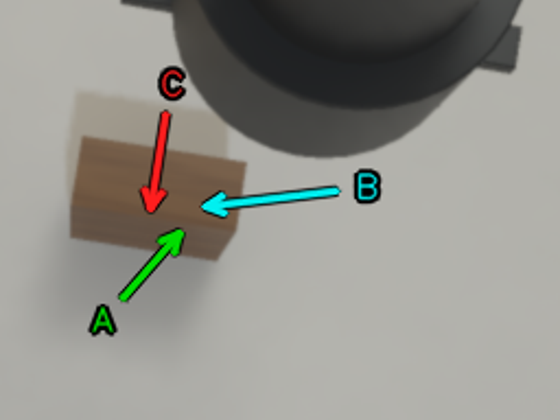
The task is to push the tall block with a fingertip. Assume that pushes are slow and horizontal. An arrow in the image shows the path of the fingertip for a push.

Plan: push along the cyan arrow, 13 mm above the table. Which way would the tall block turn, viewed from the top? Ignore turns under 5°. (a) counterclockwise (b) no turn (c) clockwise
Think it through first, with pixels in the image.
The push goes from (336, 191) to (206, 206).
In the image, it goes mostly left.
The center of mass is at (153, 202). Projected to the push's height, it's at (149, 214).
The push's line passes through the center of mass.
Pushing left, through the center of mass, slides it with almost no turn.
Answer: b
